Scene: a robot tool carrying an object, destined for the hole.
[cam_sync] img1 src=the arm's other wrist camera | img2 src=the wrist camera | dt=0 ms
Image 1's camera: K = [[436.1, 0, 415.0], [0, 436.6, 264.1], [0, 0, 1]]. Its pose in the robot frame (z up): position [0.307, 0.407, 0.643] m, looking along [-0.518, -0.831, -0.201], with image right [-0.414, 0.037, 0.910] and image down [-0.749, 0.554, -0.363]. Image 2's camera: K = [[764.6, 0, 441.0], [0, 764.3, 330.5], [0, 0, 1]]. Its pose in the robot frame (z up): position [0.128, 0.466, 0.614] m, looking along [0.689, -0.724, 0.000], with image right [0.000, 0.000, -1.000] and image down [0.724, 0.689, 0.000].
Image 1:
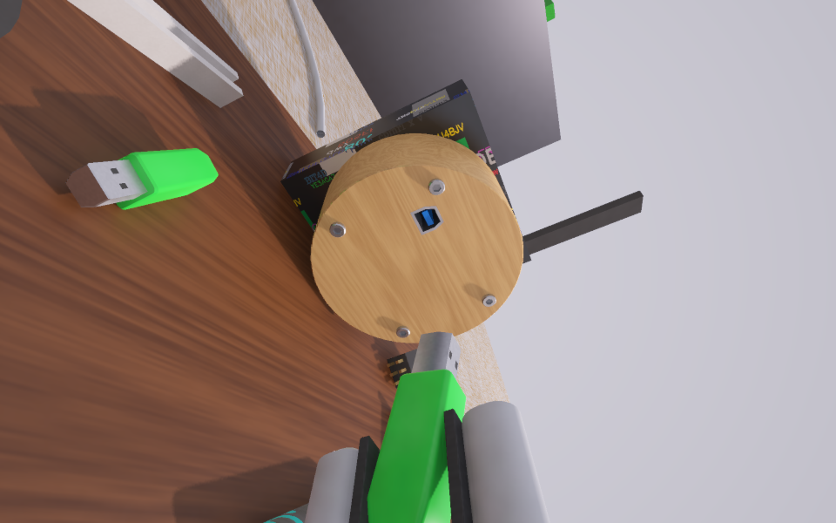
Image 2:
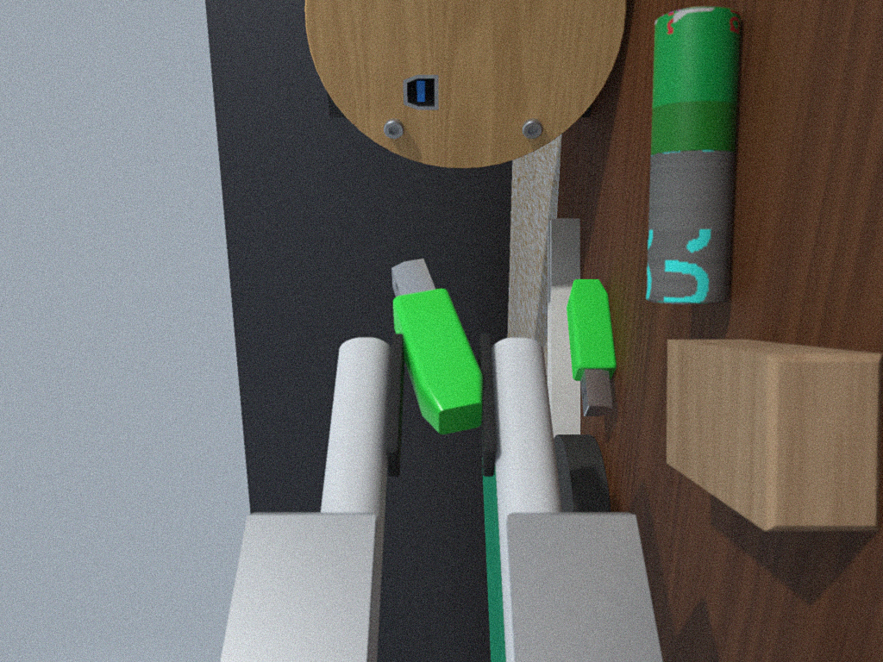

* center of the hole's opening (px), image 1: (428, 219)
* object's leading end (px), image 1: (442, 342)
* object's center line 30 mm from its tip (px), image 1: (417, 468)
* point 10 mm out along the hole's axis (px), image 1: (429, 231)
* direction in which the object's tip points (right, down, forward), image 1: [0.20, -0.62, 0.75]
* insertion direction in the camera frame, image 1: [-0.04, -0.55, 0.83]
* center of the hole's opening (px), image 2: (420, 92)
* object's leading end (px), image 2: (407, 274)
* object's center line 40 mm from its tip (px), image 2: (455, 405)
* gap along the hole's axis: 74.7 mm
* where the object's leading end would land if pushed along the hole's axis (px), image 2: (415, 114)
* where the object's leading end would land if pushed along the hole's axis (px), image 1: (424, 202)
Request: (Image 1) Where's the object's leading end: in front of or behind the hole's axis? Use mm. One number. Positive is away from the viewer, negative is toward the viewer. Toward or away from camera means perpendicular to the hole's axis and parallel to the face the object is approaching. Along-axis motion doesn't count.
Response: -7.0
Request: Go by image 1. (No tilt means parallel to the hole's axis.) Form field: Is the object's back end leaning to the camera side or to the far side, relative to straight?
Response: The back end leans 4° to the far side.
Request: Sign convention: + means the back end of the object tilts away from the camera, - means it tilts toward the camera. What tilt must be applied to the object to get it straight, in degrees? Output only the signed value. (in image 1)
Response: -4
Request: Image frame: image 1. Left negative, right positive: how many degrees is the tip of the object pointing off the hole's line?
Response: 14°
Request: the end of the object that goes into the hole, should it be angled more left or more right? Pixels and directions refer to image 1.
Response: left
